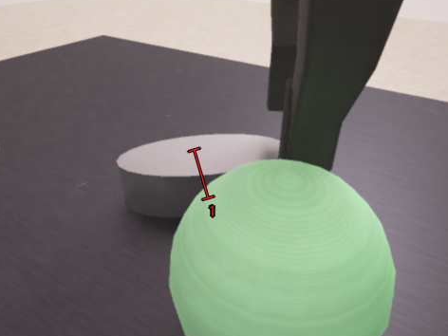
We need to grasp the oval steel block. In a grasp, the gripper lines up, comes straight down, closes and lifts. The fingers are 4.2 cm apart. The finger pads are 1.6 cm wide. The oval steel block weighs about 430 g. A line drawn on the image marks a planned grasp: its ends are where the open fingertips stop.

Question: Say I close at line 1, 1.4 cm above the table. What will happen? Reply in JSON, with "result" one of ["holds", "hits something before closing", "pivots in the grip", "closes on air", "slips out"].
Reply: {"result": "holds"}
